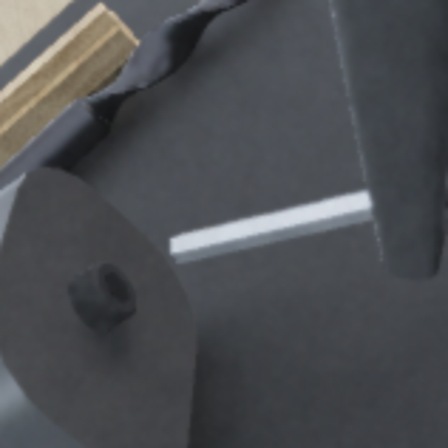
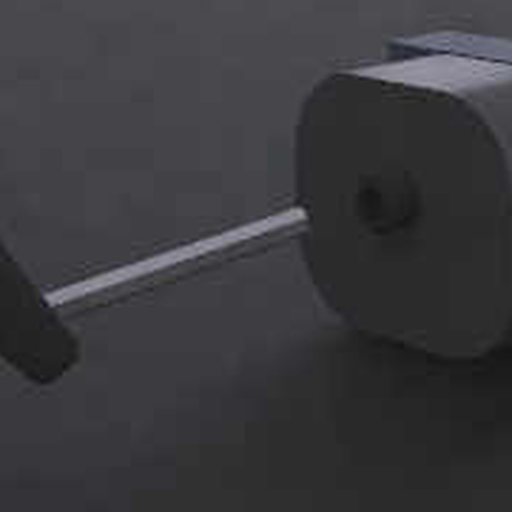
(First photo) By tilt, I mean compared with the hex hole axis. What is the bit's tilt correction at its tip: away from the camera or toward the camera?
The tip needs 9.2° toward the camera.
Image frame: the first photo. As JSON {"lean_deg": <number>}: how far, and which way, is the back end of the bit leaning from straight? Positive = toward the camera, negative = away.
{"lean_deg": 9.2}
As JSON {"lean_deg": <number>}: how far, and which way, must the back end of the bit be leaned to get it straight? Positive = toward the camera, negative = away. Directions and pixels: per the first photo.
{"lean_deg": -9.2}
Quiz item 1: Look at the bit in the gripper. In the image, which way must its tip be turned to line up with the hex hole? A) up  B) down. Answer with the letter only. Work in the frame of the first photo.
B
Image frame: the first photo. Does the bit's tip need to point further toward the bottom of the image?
Yes
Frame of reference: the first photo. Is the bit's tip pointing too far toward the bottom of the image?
No
